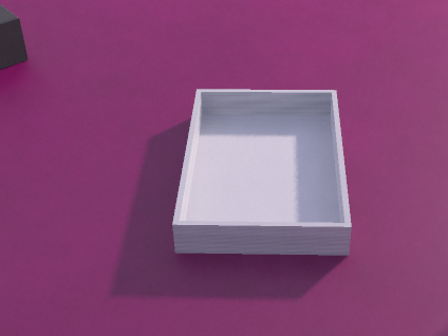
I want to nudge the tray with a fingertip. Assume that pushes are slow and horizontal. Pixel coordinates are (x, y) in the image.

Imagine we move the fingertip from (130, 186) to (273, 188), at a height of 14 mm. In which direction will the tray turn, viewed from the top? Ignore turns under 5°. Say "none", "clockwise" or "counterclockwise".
counterclockwise
